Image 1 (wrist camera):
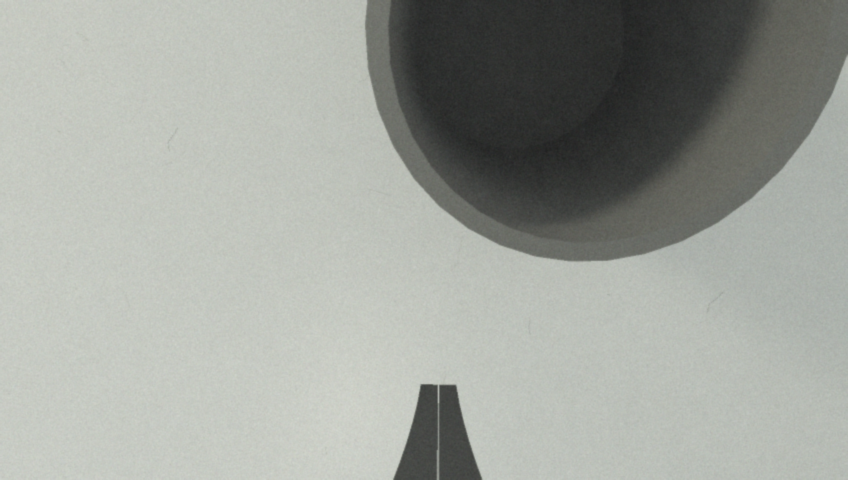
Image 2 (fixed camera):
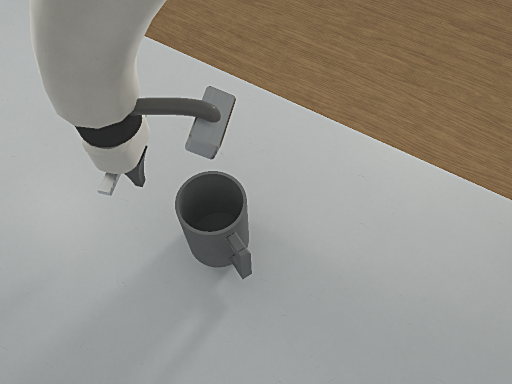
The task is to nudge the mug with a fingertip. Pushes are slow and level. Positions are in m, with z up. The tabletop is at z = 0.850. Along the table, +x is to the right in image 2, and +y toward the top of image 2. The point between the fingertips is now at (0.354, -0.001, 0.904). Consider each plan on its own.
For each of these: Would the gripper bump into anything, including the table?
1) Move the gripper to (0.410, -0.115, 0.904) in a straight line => No.
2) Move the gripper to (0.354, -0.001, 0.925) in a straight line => No.
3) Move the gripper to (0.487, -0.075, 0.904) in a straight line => Yes.
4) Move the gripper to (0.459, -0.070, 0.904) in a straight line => Yes.
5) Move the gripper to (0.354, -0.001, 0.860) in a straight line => No.
